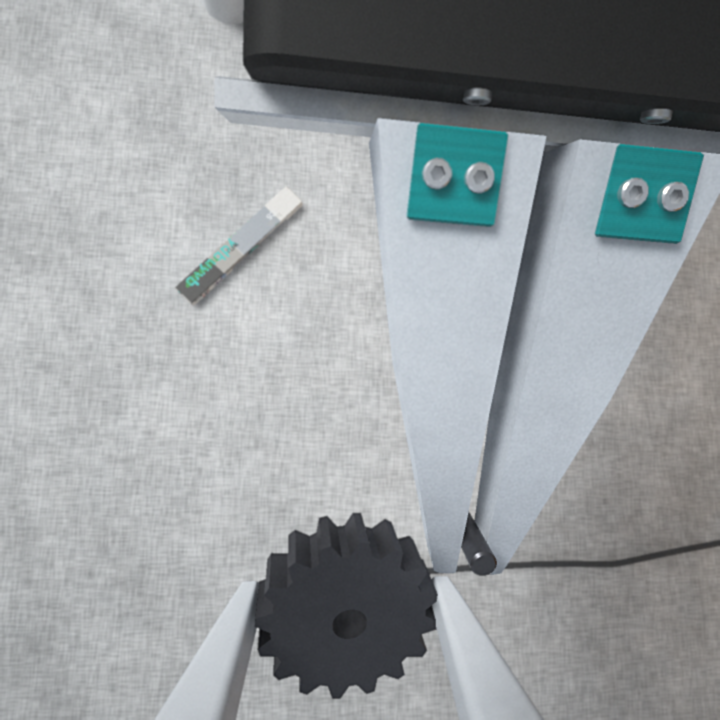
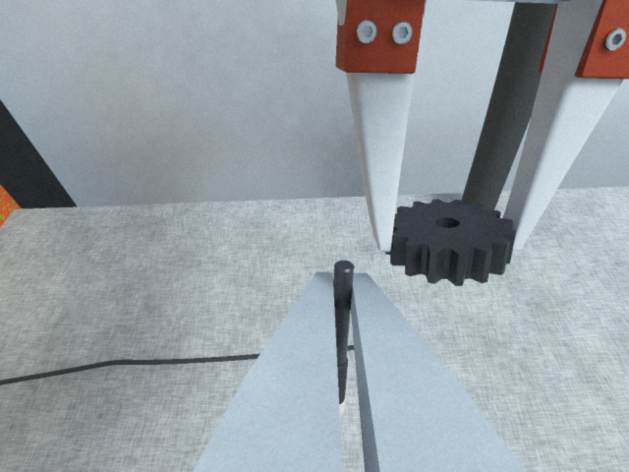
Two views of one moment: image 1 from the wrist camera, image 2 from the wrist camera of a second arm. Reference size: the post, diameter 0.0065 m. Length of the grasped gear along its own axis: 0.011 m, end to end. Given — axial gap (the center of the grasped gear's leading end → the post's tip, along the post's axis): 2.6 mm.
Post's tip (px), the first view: (484, 565)
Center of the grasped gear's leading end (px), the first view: (344, 587)
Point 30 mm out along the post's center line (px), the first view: (540, 674)
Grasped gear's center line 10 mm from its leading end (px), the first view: (349, 622)
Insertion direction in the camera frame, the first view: [-0.05, -0.17, 0.98]
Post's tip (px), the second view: (344, 264)
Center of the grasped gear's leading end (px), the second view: (444, 251)
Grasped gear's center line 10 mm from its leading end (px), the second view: (447, 224)
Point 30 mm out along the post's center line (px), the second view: (349, 178)
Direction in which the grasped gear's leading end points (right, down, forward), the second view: [0.08, 0.88, 0.47]
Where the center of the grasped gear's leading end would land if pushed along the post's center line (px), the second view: (443, 257)
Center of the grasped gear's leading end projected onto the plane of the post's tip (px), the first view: (343, 579)
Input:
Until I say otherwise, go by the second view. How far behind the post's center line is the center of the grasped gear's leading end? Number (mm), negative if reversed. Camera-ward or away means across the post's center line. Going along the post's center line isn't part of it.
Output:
+13.0
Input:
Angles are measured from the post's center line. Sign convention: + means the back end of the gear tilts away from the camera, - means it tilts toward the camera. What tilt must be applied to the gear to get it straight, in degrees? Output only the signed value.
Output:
-2
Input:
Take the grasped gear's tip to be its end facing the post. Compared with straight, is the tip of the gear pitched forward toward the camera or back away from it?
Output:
The tip is pitched forward toward the camera.
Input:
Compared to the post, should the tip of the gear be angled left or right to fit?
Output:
Left.
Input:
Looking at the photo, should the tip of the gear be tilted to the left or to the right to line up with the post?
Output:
To the left.
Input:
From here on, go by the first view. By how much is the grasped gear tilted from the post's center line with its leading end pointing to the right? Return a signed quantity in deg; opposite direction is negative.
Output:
-4
